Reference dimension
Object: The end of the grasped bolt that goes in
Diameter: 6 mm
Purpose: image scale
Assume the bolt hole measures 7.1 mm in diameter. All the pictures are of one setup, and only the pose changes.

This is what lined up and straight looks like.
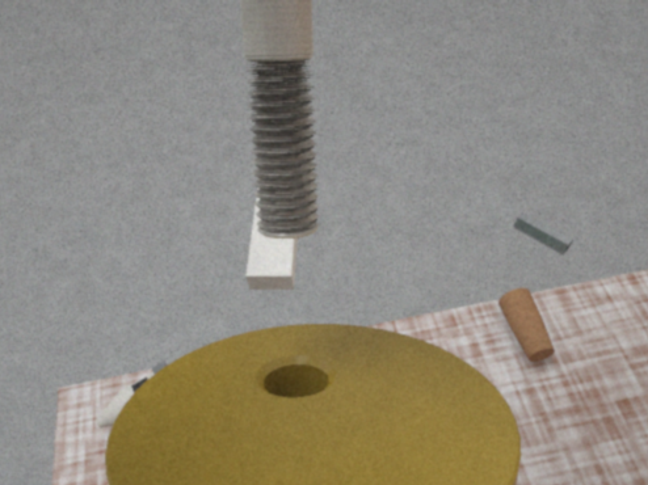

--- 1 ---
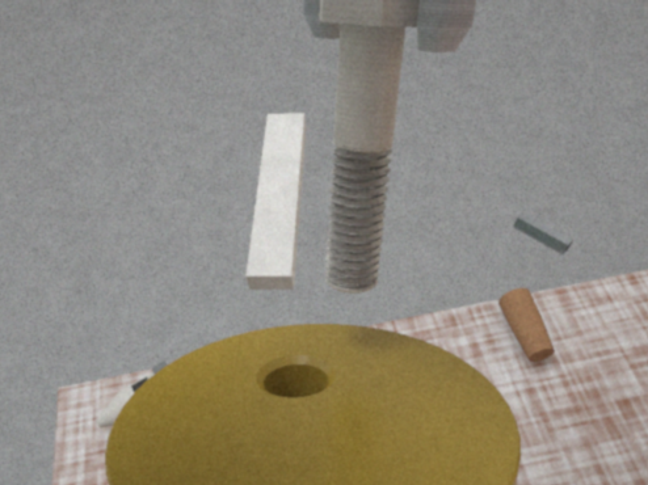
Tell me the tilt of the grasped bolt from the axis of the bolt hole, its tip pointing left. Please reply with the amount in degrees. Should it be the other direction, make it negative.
4

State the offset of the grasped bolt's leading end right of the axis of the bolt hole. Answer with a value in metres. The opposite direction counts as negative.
0.006

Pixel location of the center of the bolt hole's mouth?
(295, 375)

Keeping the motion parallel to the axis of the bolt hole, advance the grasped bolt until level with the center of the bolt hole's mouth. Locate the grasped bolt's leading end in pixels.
(351, 346)

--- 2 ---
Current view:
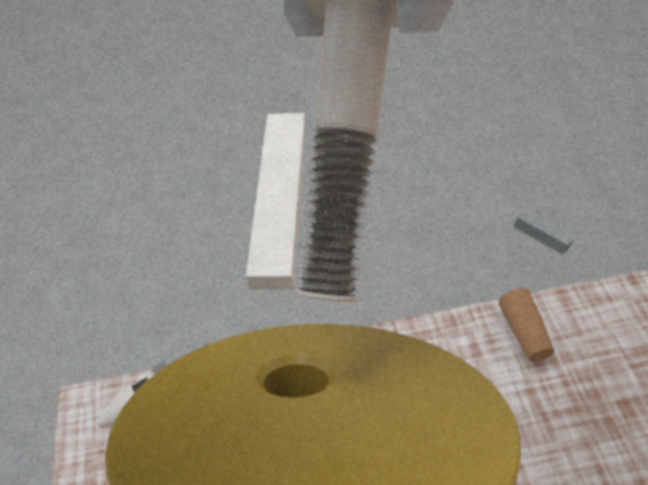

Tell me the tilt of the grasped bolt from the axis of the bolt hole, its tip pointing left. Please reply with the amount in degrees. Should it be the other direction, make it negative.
9

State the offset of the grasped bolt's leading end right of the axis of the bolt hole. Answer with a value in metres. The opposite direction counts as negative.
0.003

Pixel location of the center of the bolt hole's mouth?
(295, 375)

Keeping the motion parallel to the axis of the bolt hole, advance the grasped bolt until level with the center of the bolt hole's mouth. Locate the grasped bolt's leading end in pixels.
(328, 391)

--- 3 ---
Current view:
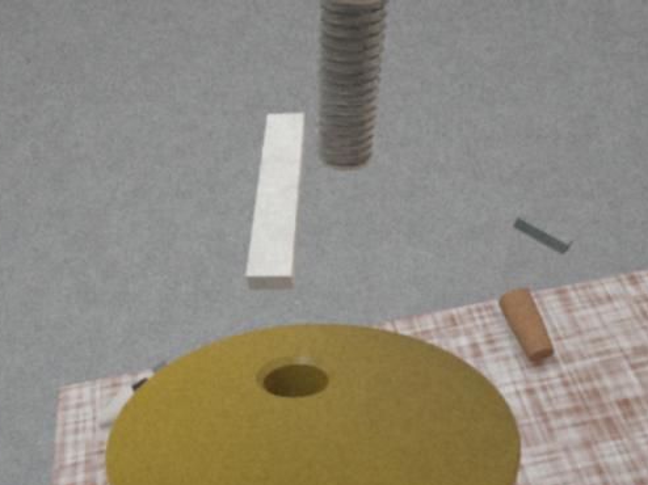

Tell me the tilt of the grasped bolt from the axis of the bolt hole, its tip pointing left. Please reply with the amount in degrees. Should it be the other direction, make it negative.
3

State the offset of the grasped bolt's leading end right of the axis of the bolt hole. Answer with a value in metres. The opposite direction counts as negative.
0.006

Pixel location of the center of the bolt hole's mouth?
(295, 375)

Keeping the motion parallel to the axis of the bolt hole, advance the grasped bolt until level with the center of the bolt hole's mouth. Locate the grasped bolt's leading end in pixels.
(344, 345)

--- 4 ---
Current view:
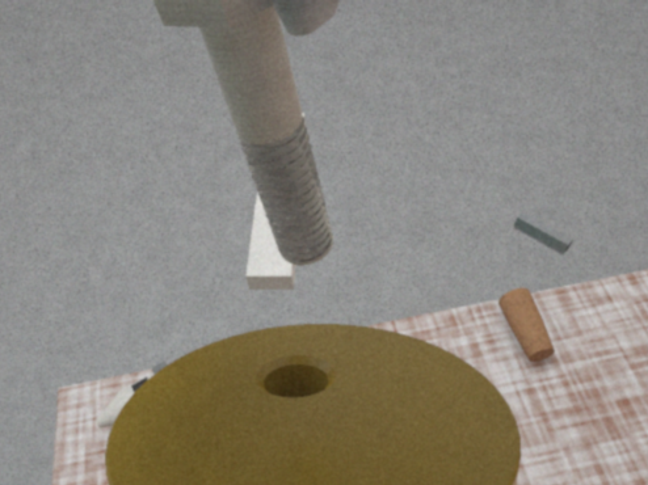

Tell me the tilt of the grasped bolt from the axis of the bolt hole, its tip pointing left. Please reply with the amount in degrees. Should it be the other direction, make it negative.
-11

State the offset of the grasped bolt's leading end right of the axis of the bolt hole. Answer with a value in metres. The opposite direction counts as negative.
0.002

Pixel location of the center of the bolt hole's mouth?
(295, 375)

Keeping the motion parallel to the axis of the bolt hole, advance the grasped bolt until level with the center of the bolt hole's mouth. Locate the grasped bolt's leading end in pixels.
(310, 354)

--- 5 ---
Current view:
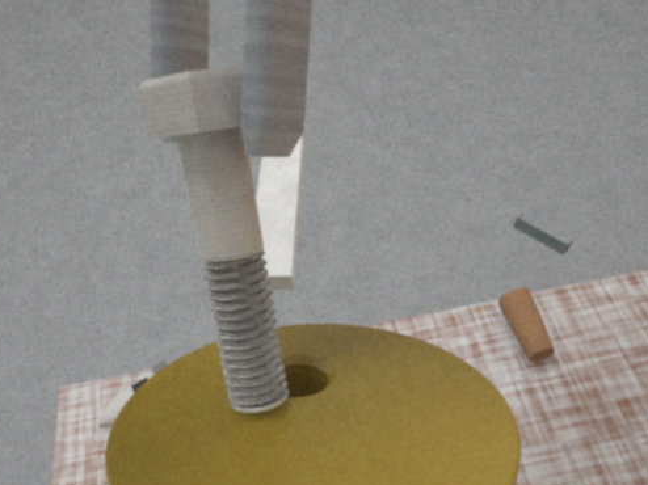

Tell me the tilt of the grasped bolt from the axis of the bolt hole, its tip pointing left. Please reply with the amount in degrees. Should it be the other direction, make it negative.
-5

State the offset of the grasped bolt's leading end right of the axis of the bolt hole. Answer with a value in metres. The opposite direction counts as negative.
-0.004

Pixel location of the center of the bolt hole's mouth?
(295, 375)

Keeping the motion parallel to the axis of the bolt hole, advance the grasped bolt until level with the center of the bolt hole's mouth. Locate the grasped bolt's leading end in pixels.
(259, 403)

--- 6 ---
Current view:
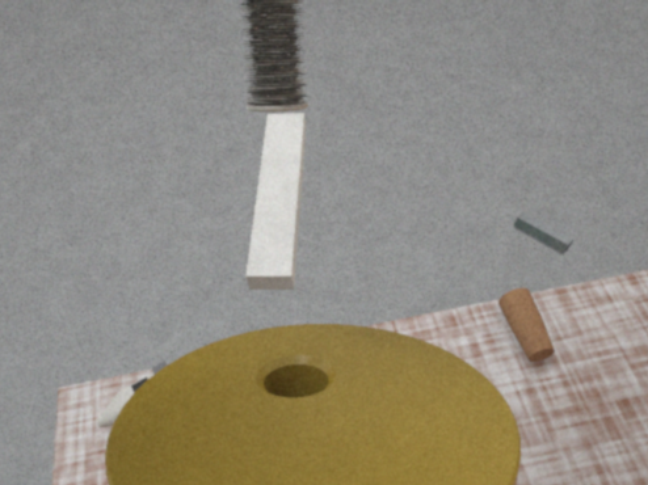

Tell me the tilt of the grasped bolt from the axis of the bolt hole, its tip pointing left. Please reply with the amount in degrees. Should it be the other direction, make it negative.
0

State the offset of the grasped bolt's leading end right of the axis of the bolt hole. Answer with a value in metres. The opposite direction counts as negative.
0.000

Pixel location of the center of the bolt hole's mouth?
(295, 375)

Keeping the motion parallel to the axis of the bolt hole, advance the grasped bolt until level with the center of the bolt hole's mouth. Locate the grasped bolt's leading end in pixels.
(291, 357)

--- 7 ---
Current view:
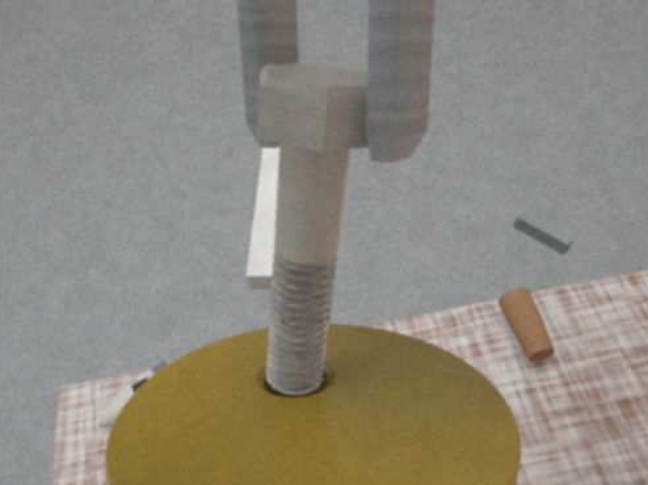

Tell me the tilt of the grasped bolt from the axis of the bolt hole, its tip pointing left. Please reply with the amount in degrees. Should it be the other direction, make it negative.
6

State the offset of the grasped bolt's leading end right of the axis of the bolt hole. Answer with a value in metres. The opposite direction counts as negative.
0.000

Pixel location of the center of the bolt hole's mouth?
(295, 375)

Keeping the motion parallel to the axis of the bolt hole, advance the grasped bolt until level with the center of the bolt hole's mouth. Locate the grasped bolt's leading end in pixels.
(294, 382)
